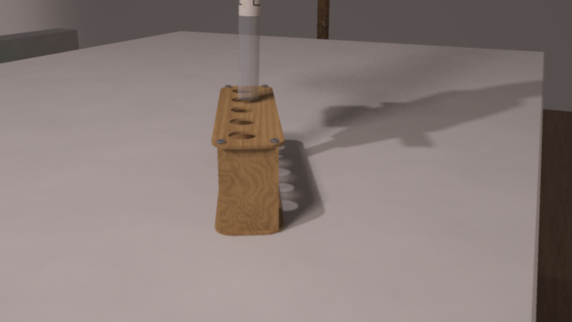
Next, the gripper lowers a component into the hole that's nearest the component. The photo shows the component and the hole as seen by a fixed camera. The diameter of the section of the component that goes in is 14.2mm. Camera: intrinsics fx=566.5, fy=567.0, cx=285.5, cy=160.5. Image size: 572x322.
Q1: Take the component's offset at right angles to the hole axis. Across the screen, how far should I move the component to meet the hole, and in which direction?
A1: 3.7 mm to the left

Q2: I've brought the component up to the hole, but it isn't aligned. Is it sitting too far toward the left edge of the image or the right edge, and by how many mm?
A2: The right edge, 3.7 mm

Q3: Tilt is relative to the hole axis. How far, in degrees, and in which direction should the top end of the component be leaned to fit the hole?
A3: 2° to the left

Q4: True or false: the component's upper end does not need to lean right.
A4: true
